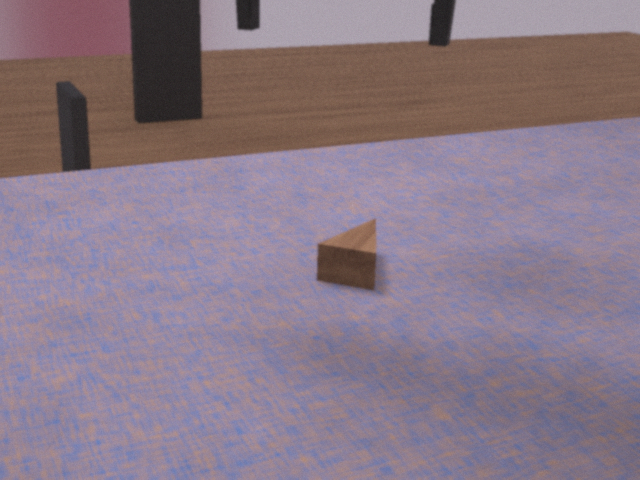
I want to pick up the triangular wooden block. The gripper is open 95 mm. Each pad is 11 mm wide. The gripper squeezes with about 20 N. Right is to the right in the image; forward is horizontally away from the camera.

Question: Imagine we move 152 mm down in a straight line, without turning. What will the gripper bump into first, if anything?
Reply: The table
